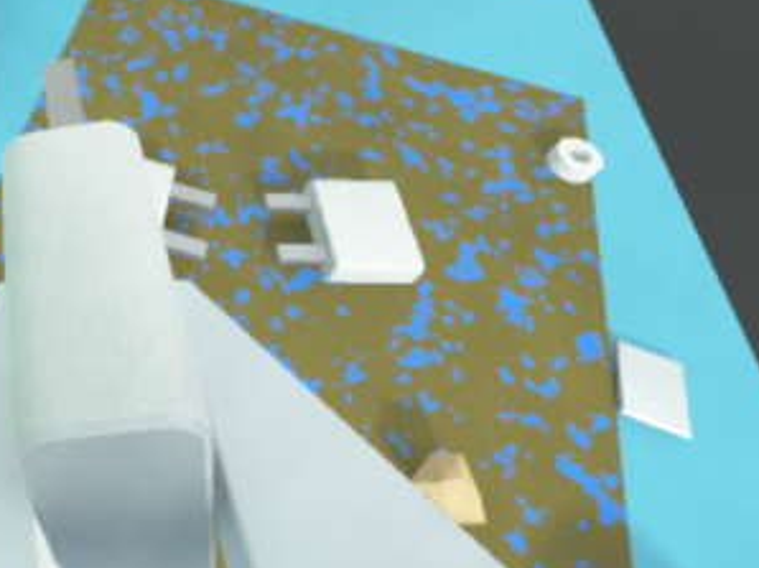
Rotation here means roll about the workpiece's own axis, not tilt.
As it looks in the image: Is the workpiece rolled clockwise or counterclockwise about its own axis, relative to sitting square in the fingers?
Counterclockwise
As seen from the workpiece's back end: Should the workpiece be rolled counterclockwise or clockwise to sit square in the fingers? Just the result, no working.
Clockwise
